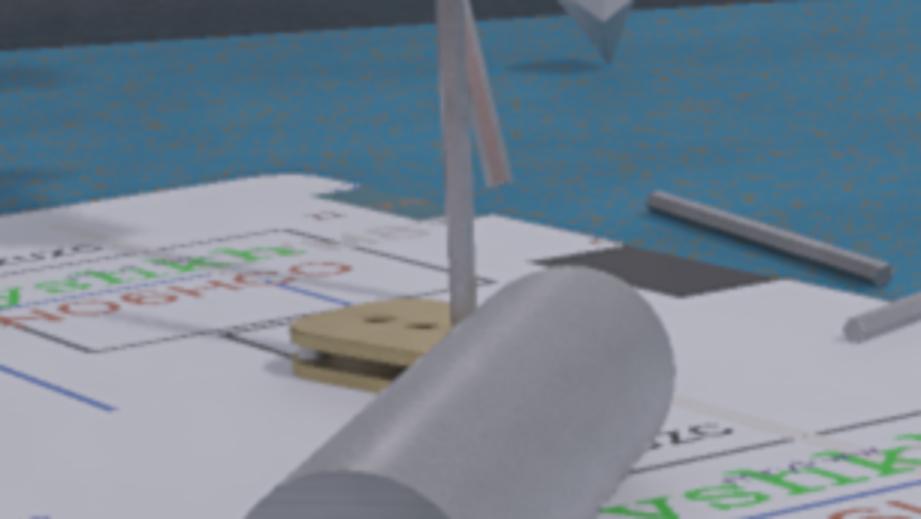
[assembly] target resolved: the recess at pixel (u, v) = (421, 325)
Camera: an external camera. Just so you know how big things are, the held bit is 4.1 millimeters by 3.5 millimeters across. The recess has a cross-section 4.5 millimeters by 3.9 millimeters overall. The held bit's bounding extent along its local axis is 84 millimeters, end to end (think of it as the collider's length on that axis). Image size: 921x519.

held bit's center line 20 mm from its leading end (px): (469, 58)
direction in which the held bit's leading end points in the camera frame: [0.24, 0.97, 0.04]
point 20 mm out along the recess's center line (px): (414, 189)
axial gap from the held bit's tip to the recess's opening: 0.0134 m
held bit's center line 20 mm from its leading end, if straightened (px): (494, 55)
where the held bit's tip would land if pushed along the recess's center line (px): (503, 270)
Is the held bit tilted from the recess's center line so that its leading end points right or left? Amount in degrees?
right, 11 degrees
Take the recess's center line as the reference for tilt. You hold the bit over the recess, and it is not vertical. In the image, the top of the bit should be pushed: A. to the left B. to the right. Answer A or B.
B
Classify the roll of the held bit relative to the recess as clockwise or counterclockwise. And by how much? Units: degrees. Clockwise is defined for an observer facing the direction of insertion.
Unclear from this view: somewhere between 2 degrees counterclockwise and 55 degrees counterclockwise. A closer look or another angle would help.
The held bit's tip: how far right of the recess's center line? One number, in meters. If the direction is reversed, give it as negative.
0.0127
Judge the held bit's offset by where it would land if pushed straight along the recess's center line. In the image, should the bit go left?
Yes
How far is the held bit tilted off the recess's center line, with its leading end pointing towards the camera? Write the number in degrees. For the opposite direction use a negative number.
12
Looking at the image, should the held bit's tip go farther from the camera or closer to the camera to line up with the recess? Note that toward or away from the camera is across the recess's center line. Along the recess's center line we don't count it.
closer
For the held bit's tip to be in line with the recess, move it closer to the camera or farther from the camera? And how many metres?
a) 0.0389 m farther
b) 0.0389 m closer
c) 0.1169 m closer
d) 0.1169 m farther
b
